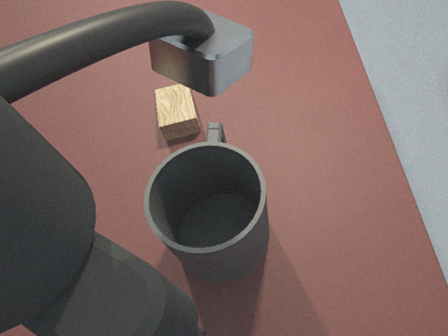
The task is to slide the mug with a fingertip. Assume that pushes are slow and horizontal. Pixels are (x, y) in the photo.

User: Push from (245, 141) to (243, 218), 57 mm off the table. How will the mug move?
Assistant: It slides, and turns clockwise by about 30° (seen from above).
